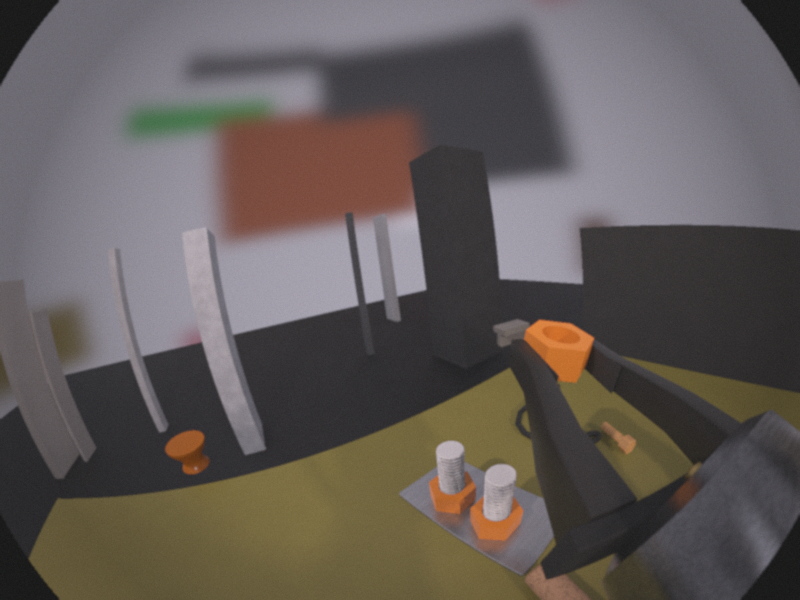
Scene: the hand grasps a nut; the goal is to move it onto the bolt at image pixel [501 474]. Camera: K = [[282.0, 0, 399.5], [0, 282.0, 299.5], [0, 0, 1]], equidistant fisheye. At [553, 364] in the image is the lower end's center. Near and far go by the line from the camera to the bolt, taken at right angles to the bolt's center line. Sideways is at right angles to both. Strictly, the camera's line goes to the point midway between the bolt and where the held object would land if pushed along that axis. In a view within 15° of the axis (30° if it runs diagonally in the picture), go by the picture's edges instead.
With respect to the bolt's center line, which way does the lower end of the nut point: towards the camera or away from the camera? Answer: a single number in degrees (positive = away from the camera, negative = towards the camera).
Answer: 4.2

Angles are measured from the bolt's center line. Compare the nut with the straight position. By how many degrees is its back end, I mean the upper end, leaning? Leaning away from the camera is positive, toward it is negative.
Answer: -4.2°

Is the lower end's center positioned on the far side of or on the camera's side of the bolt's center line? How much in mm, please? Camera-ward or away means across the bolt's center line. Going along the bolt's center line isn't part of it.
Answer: Far side, 12 mm

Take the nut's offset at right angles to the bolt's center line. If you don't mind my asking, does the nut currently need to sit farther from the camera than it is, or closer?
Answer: closer

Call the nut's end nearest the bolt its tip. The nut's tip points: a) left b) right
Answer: a

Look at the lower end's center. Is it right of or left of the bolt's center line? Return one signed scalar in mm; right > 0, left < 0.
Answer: 24

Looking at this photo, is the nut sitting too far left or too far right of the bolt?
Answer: It's sitting too far right.
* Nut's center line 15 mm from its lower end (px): [560, 337]
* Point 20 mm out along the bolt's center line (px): [503, 451]
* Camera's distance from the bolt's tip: 18.5 cm
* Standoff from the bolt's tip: 70 mm
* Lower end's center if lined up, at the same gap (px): [505, 375]
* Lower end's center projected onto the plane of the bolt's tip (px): [541, 462]
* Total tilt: 12.0 degrees
